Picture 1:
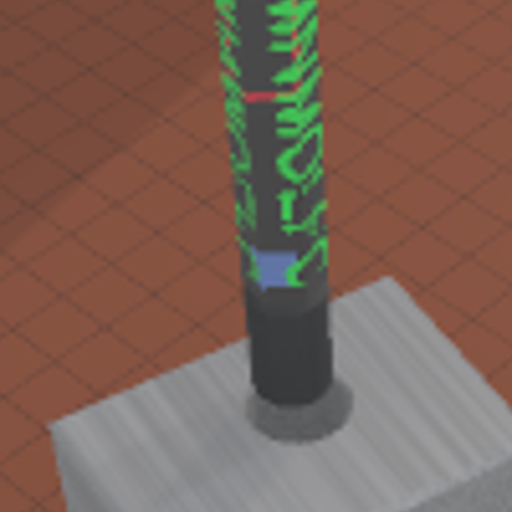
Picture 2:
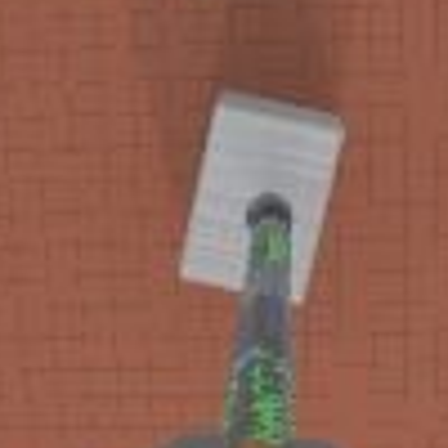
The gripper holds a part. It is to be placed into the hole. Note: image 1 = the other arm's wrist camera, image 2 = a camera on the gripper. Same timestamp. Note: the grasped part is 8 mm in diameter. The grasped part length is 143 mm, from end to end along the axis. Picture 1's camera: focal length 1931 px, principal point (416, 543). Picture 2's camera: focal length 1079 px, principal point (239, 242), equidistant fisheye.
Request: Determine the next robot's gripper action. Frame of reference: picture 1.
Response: It's lined up and straight, so guide it straight in.
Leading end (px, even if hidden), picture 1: (292, 384)
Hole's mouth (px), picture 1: (298, 403)
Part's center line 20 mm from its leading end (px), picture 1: (282, 231)
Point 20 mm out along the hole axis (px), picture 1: (288, 253)
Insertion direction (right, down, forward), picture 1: [0.00, 0.63, 0.78]
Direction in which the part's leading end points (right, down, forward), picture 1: [0.00, 0.63, 0.78]
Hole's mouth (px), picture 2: (269, 217)
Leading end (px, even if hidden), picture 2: (272, 219)
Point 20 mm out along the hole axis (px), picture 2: (267, 237)
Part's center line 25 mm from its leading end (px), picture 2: (270, 245)
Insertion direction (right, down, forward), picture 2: [0.04, -0.22, 0.97]
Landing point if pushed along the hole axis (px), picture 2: (272, 217)
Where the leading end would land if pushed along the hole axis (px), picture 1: (293, 398)
